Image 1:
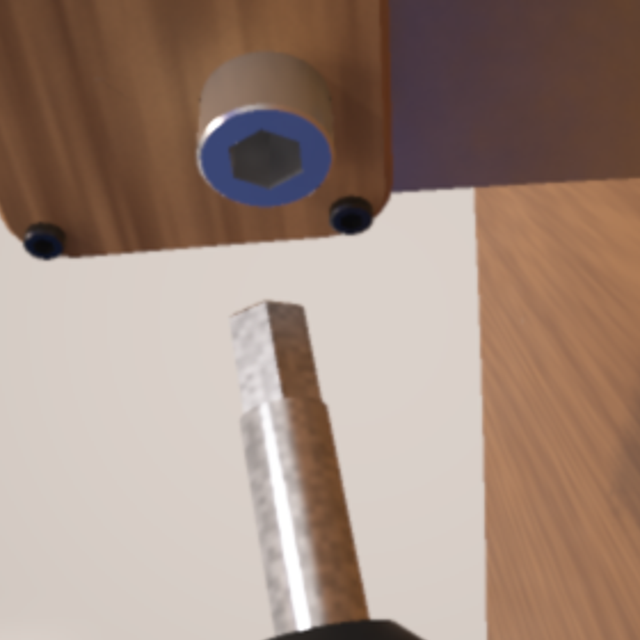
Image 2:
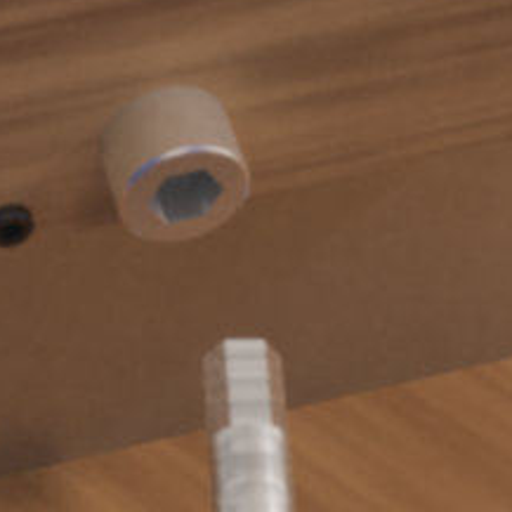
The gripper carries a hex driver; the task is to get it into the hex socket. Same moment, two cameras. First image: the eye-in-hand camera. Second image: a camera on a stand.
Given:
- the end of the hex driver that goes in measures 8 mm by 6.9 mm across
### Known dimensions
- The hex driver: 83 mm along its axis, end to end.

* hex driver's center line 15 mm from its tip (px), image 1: (293, 468)
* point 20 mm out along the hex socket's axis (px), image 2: (237, 340)
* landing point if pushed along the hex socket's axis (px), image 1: (265, 160)
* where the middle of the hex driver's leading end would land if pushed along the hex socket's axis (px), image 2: (184, 196)
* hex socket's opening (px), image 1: (265, 160)
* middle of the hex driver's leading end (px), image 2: (241, 354)
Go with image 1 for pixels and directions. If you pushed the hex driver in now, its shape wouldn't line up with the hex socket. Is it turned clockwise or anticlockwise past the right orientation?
It's turned clockwise past it.
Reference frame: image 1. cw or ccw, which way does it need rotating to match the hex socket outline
ccw
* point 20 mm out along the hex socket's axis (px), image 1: (266, 302)
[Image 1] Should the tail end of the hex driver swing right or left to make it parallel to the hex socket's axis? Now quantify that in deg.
8° left
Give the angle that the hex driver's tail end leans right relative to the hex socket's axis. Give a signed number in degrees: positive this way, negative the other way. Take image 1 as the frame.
+8
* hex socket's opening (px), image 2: (185, 196)
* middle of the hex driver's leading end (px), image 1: (266, 317)
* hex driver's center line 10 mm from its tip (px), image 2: (248, 444)
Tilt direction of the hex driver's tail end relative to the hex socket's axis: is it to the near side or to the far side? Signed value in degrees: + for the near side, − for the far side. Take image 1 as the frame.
-12
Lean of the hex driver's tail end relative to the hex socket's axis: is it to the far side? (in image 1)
yes
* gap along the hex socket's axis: 22 mm
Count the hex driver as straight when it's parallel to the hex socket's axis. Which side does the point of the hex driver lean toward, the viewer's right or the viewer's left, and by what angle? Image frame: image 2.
The viewer's right, 13°
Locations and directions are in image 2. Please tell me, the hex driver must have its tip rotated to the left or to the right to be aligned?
To the left.
